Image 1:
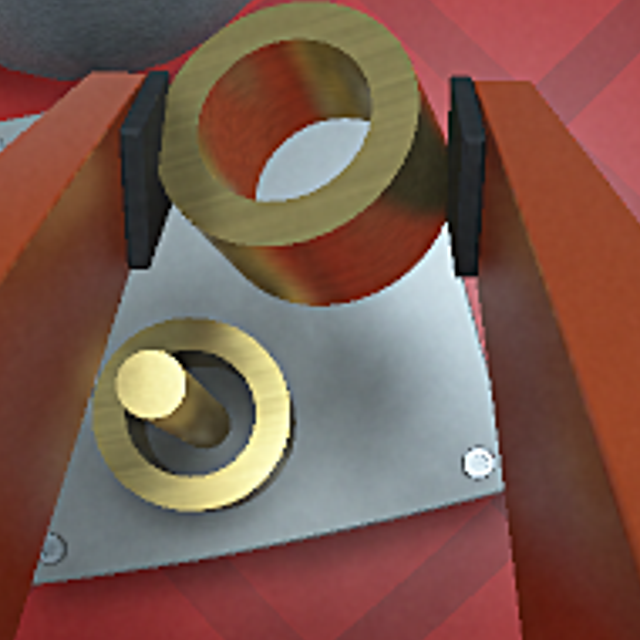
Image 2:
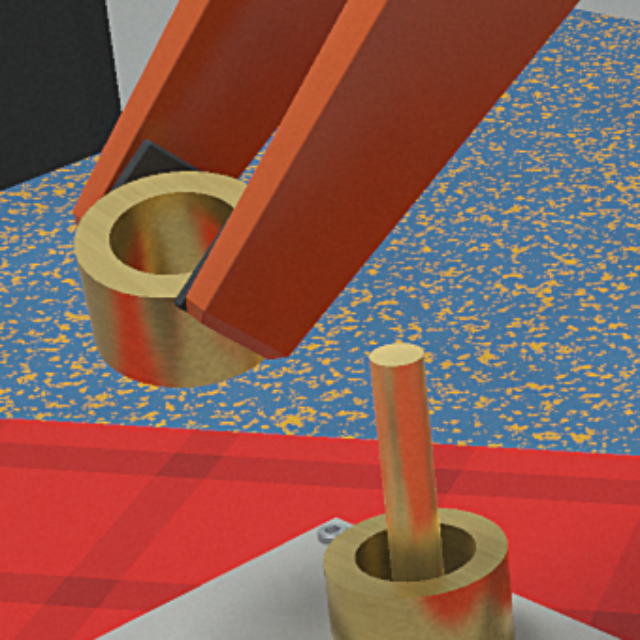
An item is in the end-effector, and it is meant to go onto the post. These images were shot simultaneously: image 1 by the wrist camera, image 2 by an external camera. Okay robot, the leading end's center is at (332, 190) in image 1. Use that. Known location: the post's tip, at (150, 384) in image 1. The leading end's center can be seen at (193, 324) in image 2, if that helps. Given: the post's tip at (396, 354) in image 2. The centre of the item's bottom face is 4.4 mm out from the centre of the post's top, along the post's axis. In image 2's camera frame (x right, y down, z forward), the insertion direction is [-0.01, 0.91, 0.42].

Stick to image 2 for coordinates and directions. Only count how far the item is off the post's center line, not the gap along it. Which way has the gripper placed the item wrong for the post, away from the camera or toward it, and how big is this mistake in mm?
Away from the camera, 9.4 mm.
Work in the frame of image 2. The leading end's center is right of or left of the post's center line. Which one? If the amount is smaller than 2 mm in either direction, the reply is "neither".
left
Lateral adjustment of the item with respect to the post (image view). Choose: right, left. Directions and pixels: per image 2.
Right
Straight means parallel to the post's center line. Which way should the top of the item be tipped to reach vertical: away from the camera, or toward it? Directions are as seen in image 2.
away
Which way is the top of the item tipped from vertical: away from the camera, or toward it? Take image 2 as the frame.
toward
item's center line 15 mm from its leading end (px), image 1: (291, 130)
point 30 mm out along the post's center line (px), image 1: (96, 342)
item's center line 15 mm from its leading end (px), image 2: (179, 248)
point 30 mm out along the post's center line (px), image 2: (378, 168)
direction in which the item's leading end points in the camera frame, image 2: [-0.07, 0.74, 0.67]
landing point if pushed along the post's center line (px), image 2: (196, 350)
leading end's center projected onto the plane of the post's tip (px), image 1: (333, 201)
